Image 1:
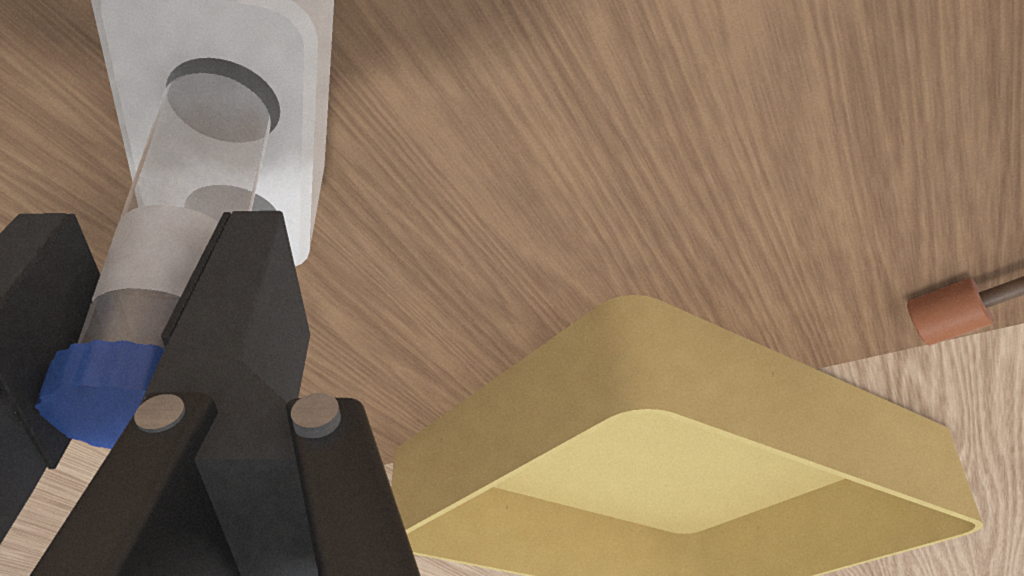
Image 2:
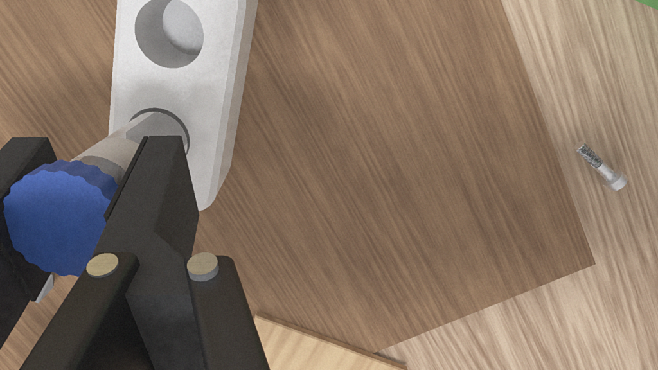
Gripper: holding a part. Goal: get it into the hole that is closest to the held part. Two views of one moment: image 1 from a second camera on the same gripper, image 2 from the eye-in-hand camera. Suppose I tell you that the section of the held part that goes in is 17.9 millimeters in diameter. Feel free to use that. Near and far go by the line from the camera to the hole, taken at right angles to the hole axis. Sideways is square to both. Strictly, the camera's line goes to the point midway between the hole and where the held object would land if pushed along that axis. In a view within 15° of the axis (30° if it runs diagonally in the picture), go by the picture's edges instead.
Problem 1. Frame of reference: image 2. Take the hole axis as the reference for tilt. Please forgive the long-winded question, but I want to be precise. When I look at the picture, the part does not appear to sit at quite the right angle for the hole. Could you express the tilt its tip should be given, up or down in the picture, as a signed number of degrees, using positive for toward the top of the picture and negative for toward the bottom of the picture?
+2°
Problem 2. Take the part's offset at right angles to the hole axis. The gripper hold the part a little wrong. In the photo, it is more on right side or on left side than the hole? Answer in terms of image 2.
Right side
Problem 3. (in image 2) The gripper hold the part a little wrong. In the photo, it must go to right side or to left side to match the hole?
Left side
